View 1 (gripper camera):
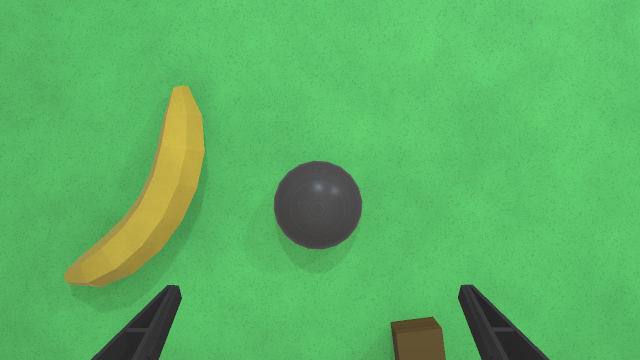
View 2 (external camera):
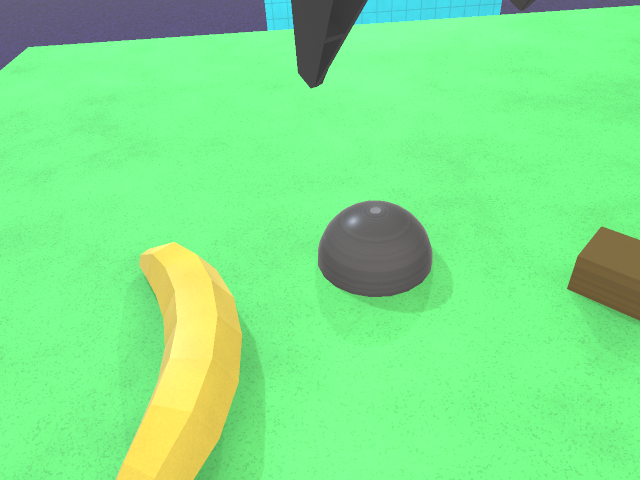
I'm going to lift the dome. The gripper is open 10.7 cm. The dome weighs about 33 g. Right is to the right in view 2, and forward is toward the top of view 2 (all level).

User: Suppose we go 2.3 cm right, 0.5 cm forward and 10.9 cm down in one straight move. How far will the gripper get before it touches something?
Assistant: All the way
